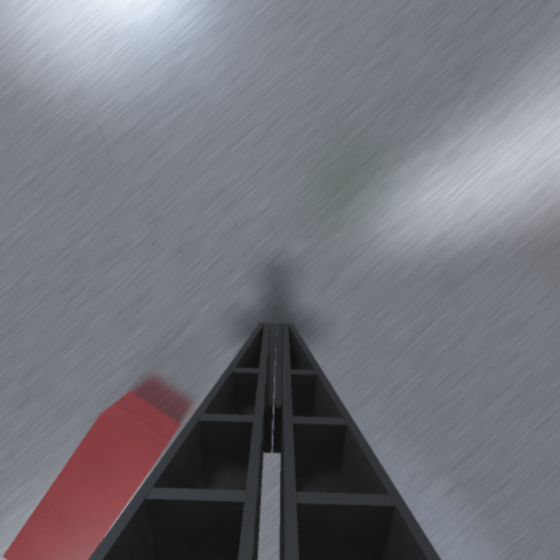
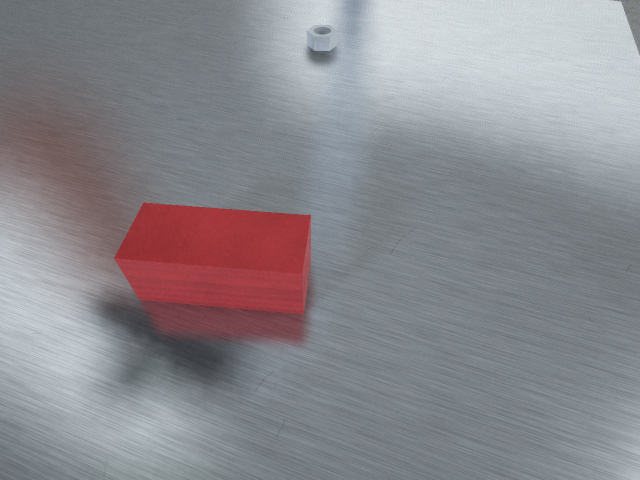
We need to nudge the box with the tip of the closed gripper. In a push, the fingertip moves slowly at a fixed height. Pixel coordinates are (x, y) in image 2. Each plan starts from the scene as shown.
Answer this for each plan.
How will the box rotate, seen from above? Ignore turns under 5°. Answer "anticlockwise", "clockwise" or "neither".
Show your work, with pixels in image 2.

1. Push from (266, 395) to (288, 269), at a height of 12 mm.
Center of mass: (223, 258)
Looking along the push, its line passes 33 mm right of the center of mass.
Pushing on the right turns it counterclockwise.
Answer: anticlockwise

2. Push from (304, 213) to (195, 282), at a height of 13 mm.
Center of mass: (223, 258)
The line of the push goes through the center of mass.
The fingertip meets that side 42° from head-on, so it slides along it, and the force ends up left of the center of mass.
That turns it clockwise.
Answer: clockwise

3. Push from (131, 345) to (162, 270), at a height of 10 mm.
Center of mass: (223, 258)
Looking along the push, its line passes 32 mm left of the center of mass.
Pushing on the left turns it clockwise.
Answer: clockwise

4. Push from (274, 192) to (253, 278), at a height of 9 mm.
Center of mass: (223, 258)
Looking along the push, its line passes 15 mm left of the center of mass.
Pushing on the left turns it clockwise.
Answer: clockwise

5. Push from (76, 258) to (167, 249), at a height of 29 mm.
Center of mass: (223, 258)
The line of the push goes through the center of mass.
That leaves almost no lever to turn it.
Answer: neither

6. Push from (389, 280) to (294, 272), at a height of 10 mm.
Center of mass: (223, 258)
The line of the push goes through the center of mass.
That leaves almost no lever to turn it.
Answer: neither

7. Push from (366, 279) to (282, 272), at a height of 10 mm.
Center of mass: (223, 258)
The line of the push goes through the center of mass.
That leaves almost no lever to turn it.
Answer: neither

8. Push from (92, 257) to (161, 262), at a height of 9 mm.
Center of mass: (223, 258)
The line of the push goes through the center of mass.
That leaves almost no lever to turn it.
Answer: neither
